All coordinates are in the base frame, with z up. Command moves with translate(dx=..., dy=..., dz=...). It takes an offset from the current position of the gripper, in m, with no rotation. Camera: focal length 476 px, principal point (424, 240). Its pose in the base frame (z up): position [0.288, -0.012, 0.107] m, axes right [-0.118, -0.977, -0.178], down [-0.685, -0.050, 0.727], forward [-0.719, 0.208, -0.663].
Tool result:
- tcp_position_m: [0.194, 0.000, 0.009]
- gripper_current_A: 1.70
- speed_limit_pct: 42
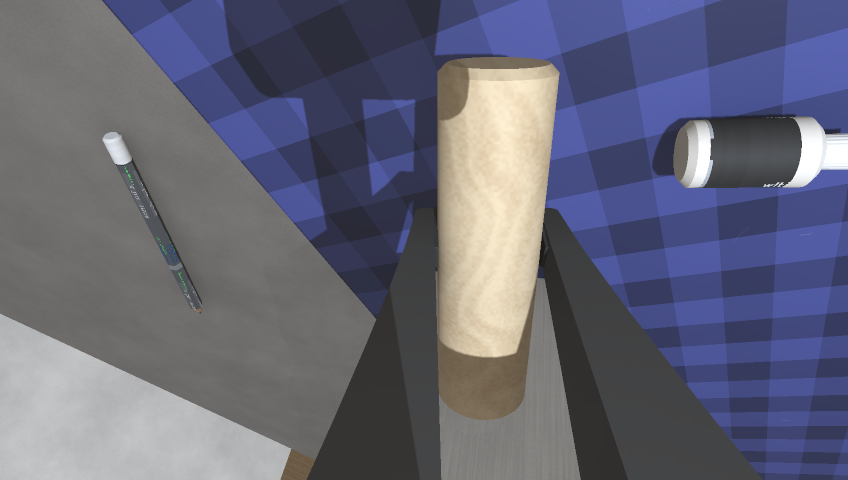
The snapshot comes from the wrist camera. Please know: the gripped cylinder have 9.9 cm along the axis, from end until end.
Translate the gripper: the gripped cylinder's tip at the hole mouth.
translate(dx=-0.020, dy=0.004, dz=-0.009)
